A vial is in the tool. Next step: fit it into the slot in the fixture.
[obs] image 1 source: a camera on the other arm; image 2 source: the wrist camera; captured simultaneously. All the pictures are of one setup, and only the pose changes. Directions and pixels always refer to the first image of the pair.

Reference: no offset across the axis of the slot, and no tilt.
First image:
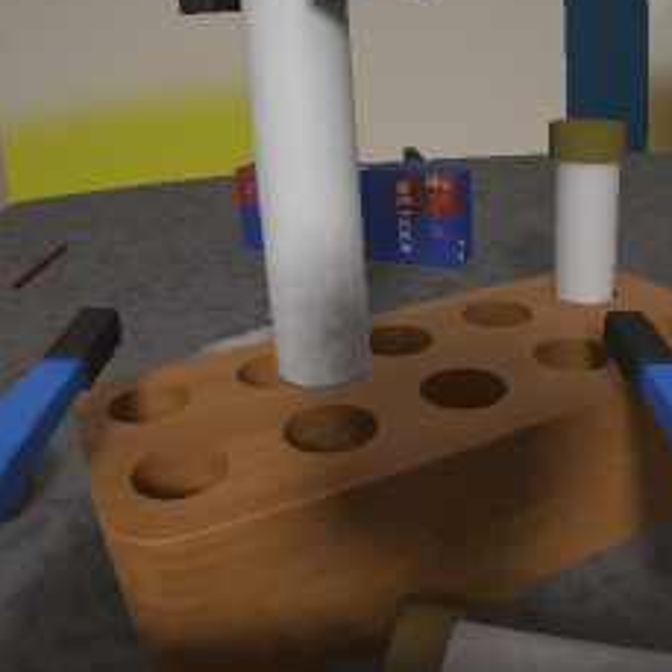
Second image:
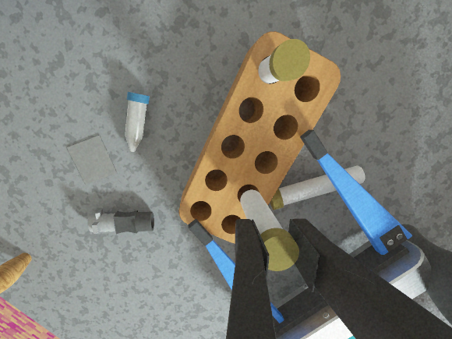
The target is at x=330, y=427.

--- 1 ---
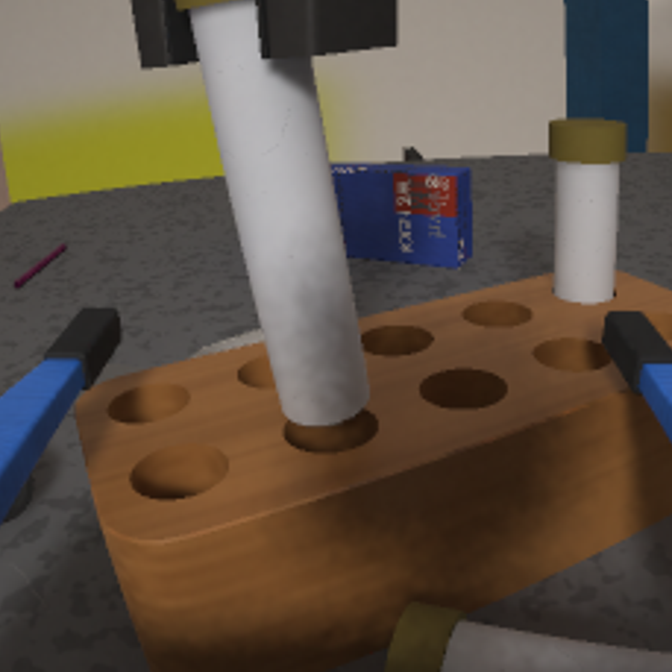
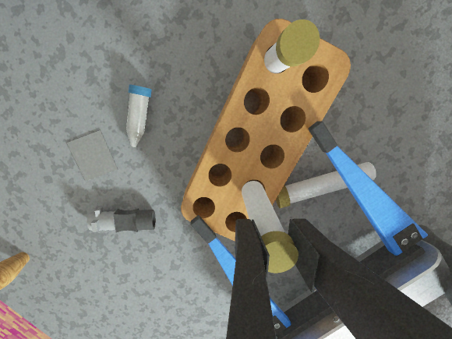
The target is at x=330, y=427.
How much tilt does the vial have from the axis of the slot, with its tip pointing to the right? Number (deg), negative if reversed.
6
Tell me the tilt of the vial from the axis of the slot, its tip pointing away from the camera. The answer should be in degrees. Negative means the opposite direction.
6
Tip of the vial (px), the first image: x=326, y=402
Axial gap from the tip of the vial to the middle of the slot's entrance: 4 mm

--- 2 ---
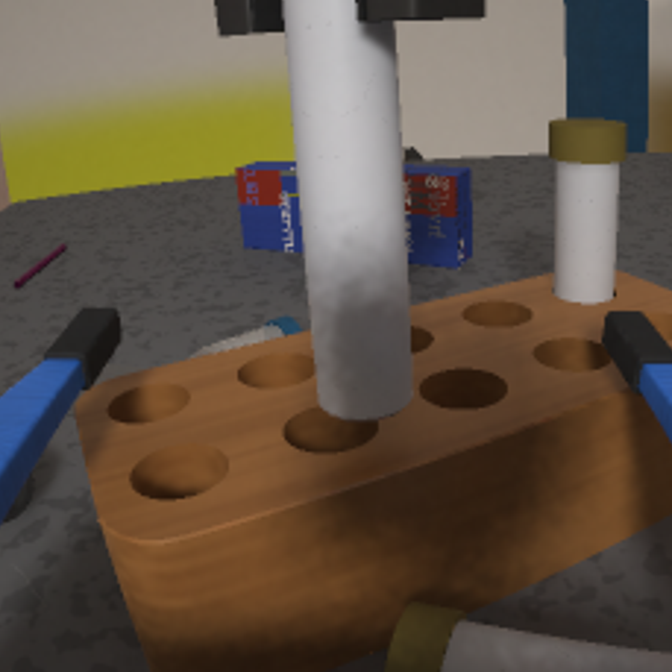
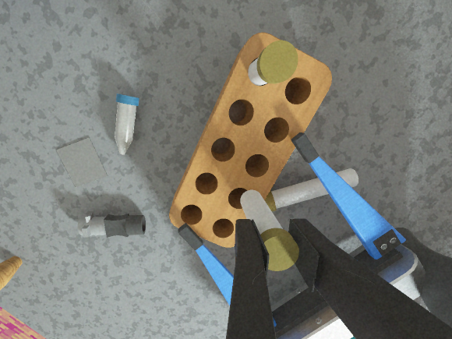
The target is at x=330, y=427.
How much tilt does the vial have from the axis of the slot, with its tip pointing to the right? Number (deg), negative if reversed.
0
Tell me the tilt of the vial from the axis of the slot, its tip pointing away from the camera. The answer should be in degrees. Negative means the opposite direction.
0
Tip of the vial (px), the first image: x=366, y=400
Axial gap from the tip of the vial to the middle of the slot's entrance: 7 mm

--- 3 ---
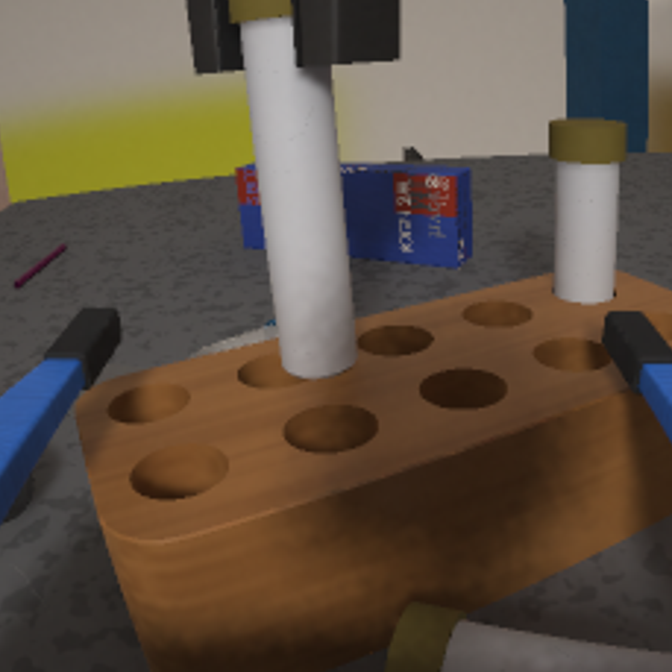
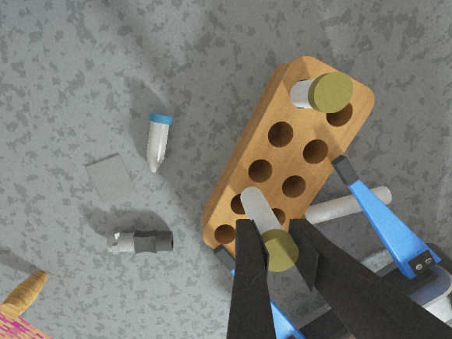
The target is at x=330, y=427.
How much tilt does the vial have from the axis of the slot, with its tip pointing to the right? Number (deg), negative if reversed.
1
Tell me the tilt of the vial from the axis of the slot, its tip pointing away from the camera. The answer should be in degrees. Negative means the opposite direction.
1
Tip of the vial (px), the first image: x=320, y=363
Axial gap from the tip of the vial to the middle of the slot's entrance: 1 mm

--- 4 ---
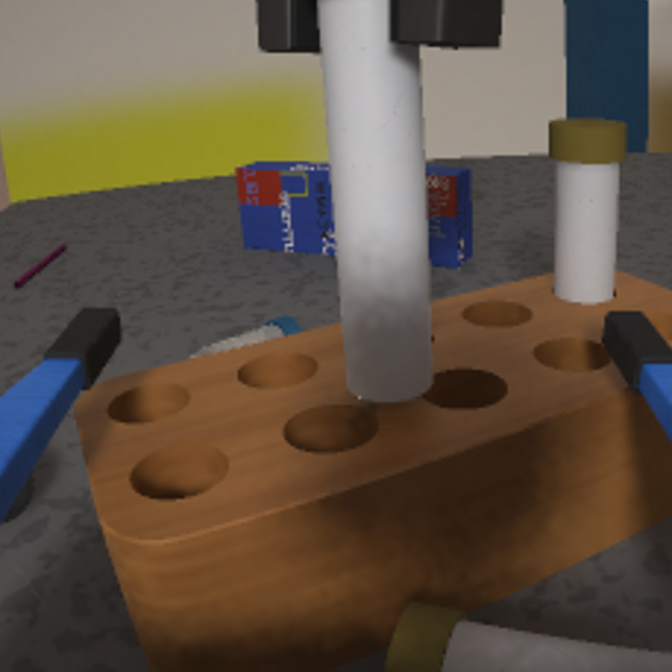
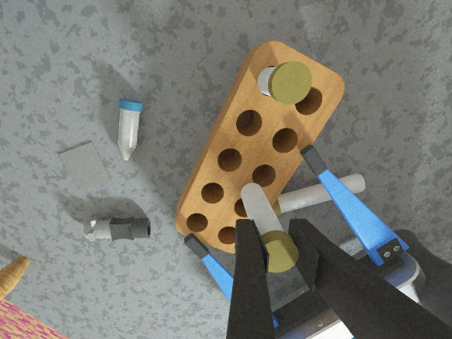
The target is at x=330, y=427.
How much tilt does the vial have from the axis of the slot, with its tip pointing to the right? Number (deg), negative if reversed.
0
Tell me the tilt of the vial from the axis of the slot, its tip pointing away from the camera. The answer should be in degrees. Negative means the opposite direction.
0
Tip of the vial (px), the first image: x=389, y=386
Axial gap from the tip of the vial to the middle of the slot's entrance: 3 mm

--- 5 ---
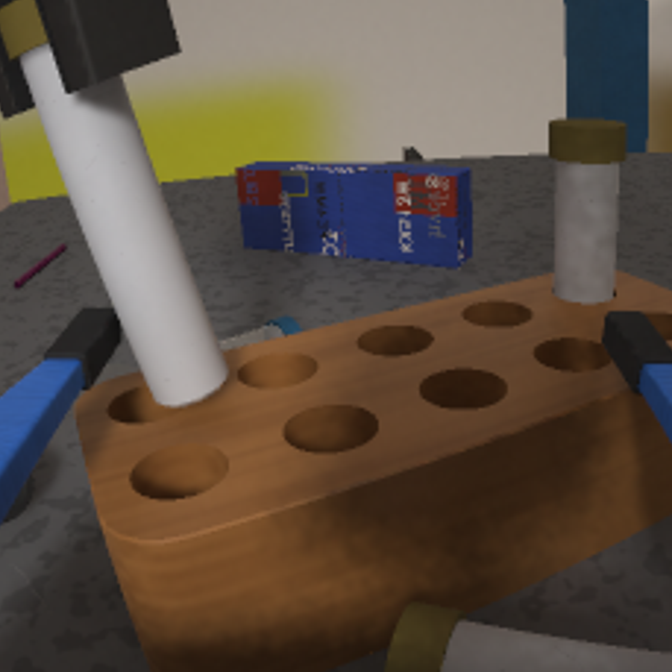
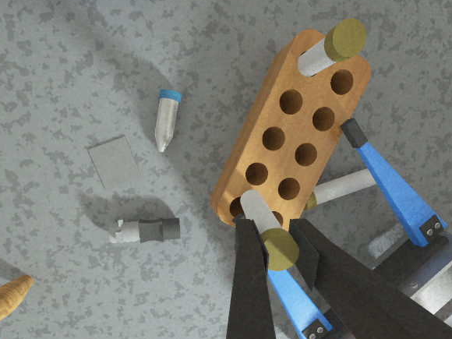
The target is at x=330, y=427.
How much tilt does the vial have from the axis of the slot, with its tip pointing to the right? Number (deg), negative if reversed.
12
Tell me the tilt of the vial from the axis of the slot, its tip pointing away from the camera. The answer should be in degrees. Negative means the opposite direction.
1
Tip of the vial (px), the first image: x=192, y=386
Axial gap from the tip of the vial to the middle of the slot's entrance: 3 mm
